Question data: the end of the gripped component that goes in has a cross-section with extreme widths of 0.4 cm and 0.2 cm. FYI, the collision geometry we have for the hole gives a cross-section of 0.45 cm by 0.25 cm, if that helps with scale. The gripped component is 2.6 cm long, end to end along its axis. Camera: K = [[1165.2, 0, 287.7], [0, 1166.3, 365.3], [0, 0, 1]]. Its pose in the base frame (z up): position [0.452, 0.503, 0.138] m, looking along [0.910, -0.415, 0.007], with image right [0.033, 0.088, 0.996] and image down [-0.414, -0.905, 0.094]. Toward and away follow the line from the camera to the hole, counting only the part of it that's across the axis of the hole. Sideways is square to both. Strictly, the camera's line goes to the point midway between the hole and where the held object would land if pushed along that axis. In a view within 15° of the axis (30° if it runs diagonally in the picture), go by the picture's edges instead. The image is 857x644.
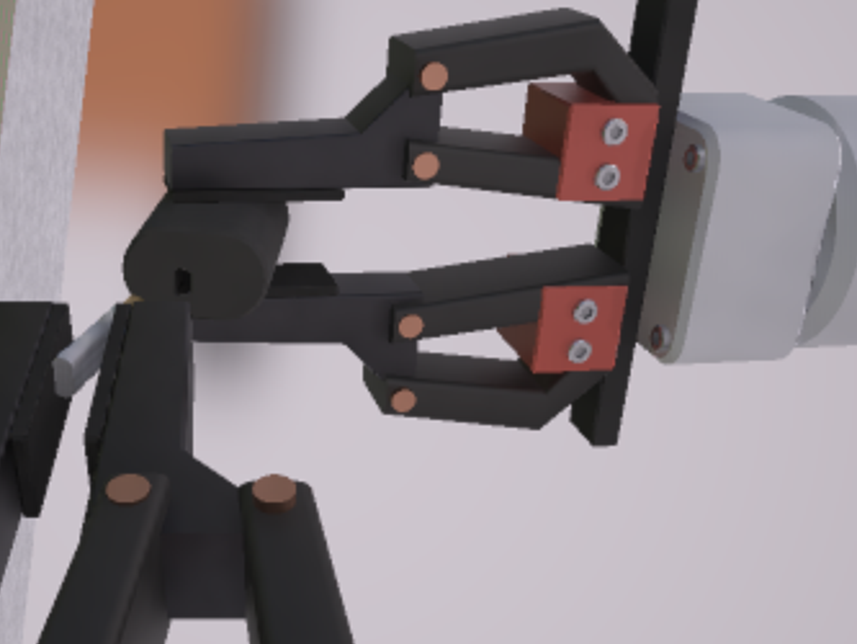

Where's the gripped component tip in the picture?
(138, 307)

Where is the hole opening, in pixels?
(182, 282)

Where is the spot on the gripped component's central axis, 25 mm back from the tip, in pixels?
(66, 374)

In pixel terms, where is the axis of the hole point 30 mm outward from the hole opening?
(143, 356)

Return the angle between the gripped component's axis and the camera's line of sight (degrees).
30°

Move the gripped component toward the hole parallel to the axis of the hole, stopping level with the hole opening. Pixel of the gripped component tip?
(162, 265)

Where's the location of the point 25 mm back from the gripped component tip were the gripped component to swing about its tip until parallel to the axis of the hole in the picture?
(95, 378)

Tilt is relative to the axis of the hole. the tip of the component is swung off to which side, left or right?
right

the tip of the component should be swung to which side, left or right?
left

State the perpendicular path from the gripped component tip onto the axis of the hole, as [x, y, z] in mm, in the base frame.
[-0.2, -2.4, 3.4]

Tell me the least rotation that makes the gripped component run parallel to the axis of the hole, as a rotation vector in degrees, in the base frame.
[0, 9, 0]

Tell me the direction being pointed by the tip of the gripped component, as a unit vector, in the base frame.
[0.98, 0.00, 0.22]

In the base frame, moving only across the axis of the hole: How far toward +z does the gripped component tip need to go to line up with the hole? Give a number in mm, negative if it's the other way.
+3.4

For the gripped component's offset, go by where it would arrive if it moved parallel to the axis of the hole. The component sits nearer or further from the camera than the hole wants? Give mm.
Nearer, 0.8 mm.

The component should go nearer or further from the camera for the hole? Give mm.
Further, 0.8 mm.

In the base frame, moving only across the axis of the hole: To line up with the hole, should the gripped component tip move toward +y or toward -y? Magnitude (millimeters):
-y, 2.4 mm
